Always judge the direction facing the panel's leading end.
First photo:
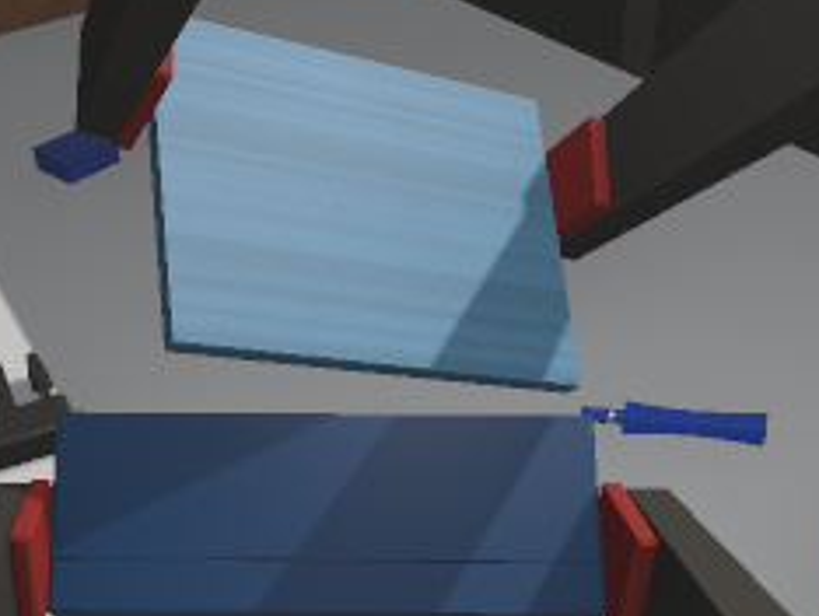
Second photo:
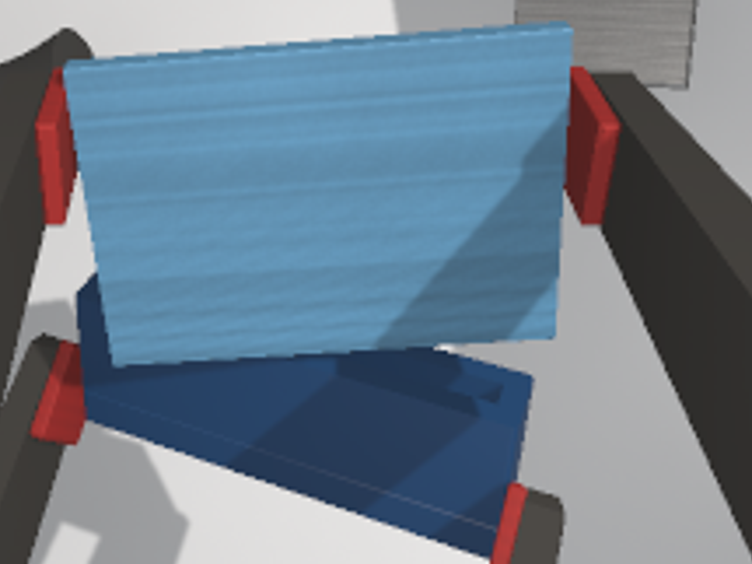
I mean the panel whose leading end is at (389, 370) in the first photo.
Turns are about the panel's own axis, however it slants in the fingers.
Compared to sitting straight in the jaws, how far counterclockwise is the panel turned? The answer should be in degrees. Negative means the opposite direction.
0
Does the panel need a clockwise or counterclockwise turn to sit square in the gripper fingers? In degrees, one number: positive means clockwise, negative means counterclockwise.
0
